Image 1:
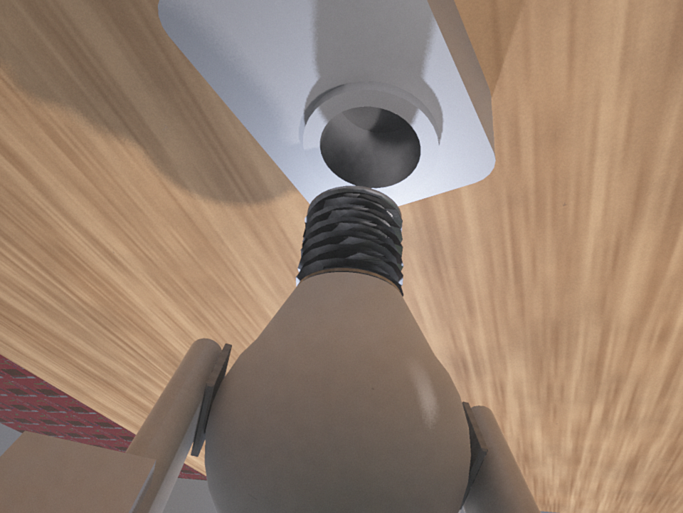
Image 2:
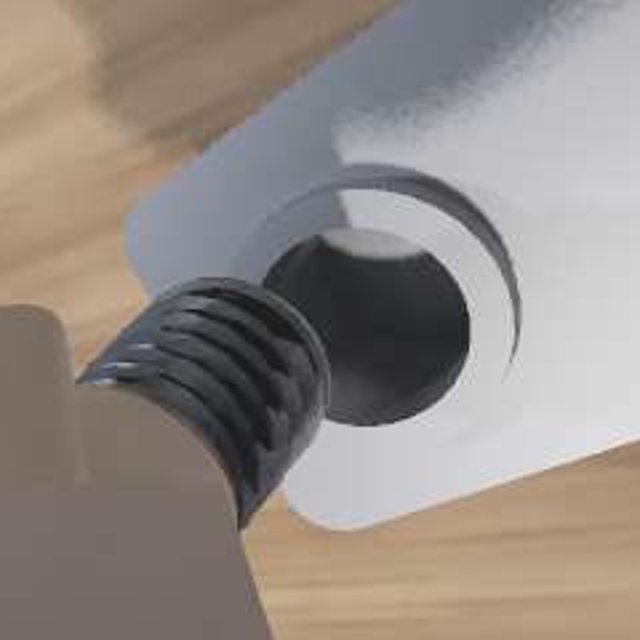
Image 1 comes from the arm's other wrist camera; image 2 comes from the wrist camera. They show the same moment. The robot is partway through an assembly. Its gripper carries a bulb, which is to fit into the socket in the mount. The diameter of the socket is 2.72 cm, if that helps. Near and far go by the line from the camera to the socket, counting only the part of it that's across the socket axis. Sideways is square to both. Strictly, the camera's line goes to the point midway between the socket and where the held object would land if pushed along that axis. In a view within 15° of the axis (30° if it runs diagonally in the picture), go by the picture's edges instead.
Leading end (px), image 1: (354, 216)
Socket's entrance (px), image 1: (369, 150)
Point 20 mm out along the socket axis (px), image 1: (360, 203)
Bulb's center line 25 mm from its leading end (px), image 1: (348, 298)
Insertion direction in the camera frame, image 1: [0.15, -0.77, 0.61]
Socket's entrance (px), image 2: (354, 332)
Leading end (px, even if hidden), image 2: (233, 367)
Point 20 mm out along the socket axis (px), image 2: (299, 406)
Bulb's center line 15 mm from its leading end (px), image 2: (175, 434)
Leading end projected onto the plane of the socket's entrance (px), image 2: (279, 315)
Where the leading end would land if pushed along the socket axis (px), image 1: (361, 177)
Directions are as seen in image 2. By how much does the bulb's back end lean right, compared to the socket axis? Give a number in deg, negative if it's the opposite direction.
0
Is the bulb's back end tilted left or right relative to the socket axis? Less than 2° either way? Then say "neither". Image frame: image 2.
neither
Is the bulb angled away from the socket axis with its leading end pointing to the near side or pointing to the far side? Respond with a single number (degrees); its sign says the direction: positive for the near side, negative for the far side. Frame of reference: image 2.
6
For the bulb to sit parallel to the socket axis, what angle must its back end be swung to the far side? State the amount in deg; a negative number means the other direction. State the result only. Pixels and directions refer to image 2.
-6
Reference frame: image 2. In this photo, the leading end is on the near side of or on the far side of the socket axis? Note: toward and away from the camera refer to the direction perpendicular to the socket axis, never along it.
Far side
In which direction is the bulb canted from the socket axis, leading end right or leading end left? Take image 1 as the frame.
Left
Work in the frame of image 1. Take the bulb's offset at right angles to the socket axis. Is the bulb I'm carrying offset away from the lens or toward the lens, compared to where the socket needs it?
It's offset away from the lens.
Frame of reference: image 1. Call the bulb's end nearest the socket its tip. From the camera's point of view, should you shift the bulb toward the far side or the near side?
The near side
